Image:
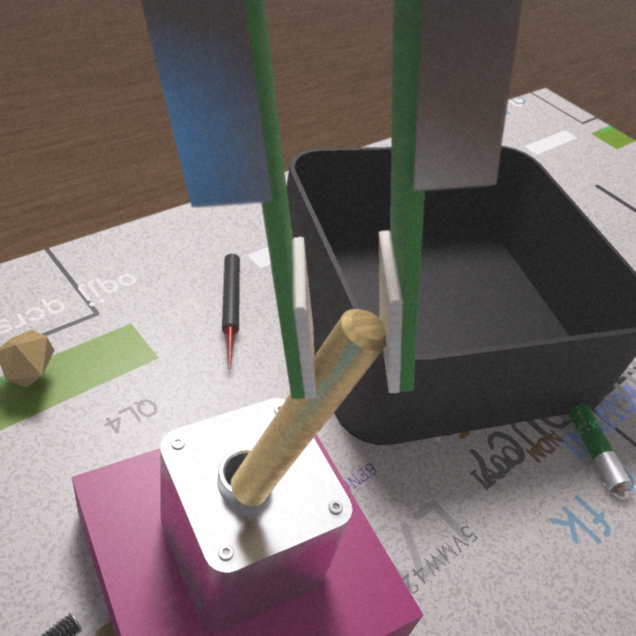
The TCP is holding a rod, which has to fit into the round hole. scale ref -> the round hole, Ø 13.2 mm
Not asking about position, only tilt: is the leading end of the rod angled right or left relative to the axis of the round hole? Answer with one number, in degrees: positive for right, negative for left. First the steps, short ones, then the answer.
Leading end at (247, 490)
50 mm back along its center line: (320, 390)
If it were straight, that would be at (267, 379)
The difference has a component of 54.4 px right
At about 4.28 px/mm, that's 54.4 / 4.28 = 12.7 mm
Its rear end leans asin(12.7 / 50) = 15° that way, so its leading end points left
Final answer: -15
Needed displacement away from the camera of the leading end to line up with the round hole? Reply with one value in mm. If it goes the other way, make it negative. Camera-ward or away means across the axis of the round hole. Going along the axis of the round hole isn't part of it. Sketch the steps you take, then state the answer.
Leading end at (247, 490), round hole at (247, 470)
Gap along the axis ≈ 2.8 mm
Pushed straight in, it lands at (246, 495)
Its miss has a component of 24.0 px closer to the camera
Scale that way ≈ 3.06 px/mm
Offset = 24.0 / 3.06 = 7.8 mm
Final answer: 7.8
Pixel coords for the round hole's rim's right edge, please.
(269, 474)
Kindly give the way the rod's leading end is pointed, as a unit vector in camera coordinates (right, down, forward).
[-0.41, 0.64, 0.65]
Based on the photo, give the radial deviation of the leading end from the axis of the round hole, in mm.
7.9 mm
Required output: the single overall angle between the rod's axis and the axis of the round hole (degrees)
15 degrees
